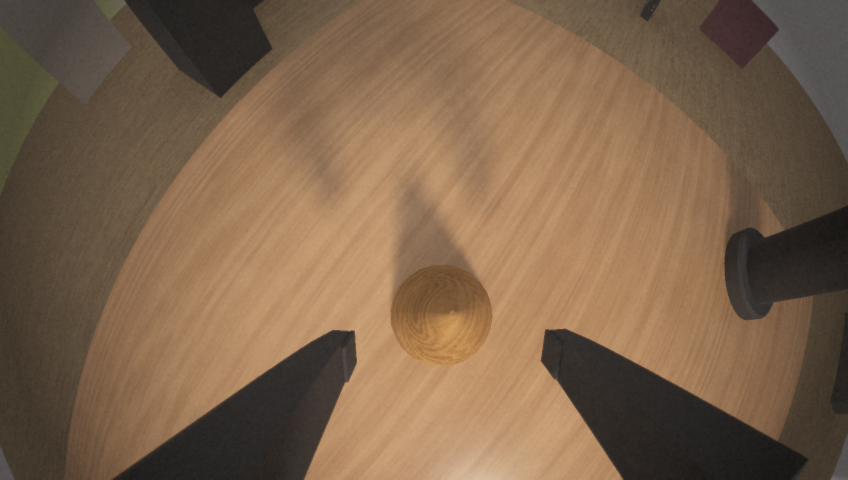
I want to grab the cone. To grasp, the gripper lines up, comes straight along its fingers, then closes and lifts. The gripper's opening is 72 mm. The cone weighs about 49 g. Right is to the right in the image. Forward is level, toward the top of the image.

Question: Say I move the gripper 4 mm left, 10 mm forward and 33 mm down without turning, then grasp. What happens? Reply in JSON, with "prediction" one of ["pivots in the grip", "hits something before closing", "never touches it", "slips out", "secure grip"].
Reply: {"prediction": "secure grip"}
